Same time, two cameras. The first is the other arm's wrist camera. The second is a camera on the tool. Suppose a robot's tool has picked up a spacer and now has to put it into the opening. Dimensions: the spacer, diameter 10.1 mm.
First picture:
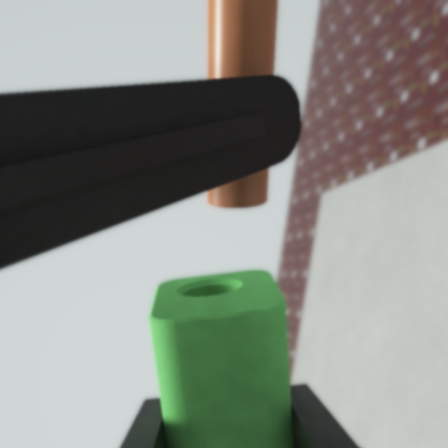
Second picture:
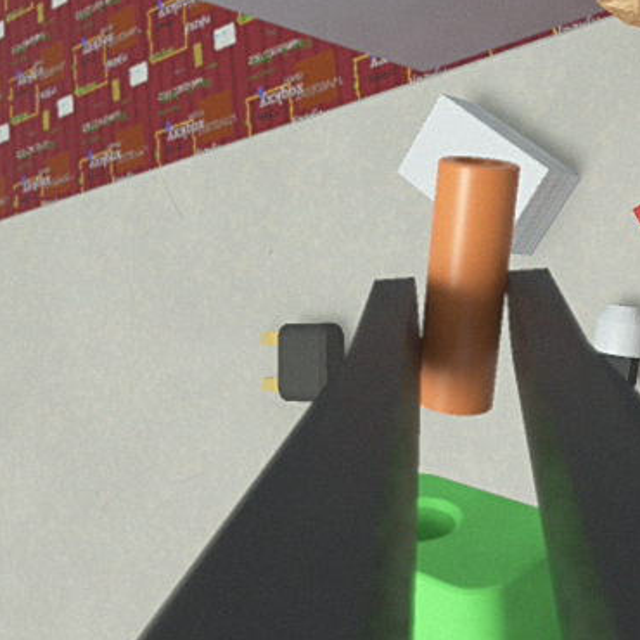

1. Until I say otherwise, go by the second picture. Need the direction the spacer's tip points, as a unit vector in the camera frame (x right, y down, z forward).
[-0.07, 0.97, 0.23]
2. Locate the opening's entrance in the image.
[415, 518]
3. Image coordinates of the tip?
[453, 400]
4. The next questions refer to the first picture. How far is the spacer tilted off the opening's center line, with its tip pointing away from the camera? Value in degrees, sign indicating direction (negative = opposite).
8
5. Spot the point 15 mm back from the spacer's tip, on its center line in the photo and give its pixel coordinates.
[239, 102]
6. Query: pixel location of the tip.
[237, 200]
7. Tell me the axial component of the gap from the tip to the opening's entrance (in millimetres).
14.9
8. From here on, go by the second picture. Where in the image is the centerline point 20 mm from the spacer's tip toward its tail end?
[469, 251]
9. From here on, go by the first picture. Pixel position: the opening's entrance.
[209, 287]
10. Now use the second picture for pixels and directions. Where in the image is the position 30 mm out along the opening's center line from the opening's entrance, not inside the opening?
[396, 297]
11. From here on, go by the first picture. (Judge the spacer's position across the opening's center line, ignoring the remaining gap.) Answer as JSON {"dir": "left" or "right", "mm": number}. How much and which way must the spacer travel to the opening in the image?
{"dir": "left", "mm": 6.2}
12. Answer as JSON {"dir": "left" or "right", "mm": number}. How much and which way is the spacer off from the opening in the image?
{"dir": "right", "mm": 6.2}
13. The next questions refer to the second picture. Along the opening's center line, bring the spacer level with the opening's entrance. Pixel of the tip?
[462, 506]
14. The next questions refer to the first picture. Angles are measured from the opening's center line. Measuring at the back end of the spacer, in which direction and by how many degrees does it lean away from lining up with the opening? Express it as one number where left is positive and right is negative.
-6°
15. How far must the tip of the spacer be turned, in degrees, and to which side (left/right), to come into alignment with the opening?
6 degrees, right
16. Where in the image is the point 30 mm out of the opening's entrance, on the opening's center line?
[190, 108]
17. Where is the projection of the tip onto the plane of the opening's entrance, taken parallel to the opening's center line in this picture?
[244, 286]
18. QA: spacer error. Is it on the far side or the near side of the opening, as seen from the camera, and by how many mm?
Near side, 2.7 mm
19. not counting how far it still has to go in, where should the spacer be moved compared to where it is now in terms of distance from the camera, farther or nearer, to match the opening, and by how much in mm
farther, 2.7 mm
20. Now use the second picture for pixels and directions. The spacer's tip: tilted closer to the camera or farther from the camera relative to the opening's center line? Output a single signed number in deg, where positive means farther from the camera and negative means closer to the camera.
1
